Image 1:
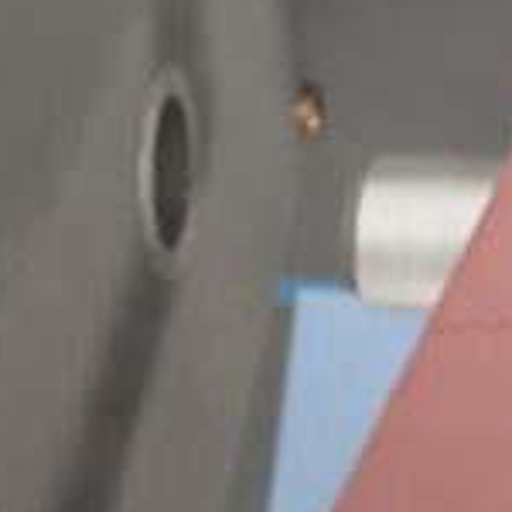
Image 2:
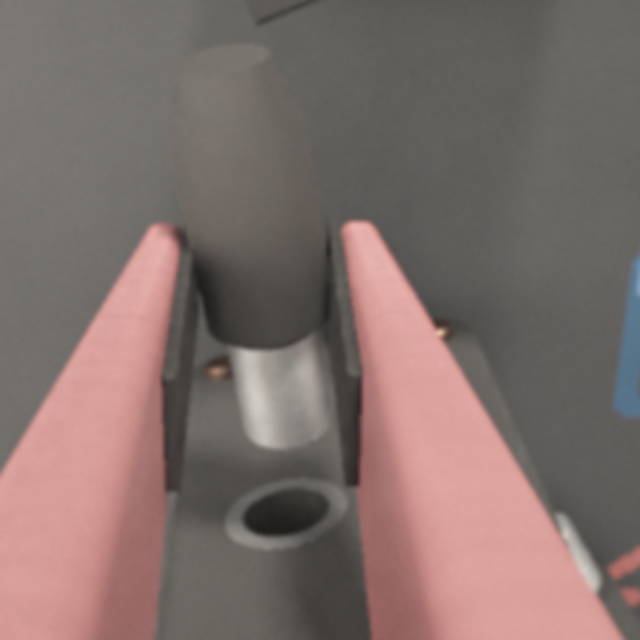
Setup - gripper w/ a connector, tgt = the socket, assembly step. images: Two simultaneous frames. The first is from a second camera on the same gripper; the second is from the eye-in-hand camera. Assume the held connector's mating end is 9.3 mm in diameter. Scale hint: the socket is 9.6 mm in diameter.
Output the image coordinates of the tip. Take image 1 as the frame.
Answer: (355, 231)
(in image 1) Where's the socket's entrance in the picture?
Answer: (171, 171)
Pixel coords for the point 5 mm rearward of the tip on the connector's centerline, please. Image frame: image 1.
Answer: (435, 232)
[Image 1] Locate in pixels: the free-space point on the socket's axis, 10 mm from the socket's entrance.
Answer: (332, 159)
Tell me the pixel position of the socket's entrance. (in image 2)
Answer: (286, 512)
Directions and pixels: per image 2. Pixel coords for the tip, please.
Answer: (291, 430)
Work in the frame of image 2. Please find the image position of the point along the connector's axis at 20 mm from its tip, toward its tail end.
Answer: (260, 259)
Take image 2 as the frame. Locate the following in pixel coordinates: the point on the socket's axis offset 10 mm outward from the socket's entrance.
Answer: (270, 429)
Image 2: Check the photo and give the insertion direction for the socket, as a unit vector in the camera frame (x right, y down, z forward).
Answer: [0.15, 0.95, 0.26]
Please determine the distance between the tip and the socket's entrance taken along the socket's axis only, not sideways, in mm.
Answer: 12
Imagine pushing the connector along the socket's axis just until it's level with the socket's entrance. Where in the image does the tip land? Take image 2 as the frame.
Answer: (309, 530)
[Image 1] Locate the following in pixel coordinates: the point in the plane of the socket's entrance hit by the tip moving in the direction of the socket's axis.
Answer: (162, 246)
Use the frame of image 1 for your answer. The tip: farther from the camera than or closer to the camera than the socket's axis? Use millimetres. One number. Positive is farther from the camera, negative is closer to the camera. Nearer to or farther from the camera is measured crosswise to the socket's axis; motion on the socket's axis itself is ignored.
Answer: -2
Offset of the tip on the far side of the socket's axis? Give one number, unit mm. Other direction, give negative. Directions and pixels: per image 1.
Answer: -2
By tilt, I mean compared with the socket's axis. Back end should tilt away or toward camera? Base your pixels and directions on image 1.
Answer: away
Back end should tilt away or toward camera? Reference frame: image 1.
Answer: away
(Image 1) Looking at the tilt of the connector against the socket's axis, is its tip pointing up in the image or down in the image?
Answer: Up
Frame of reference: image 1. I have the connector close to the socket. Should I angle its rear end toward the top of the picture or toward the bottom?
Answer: Top
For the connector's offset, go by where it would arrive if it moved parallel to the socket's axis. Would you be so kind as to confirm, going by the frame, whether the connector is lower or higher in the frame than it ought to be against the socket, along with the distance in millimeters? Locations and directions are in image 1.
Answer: Lower, 4 mm
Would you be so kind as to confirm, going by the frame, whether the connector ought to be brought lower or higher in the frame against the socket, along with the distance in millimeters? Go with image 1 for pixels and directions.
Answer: Higher, 4 mm
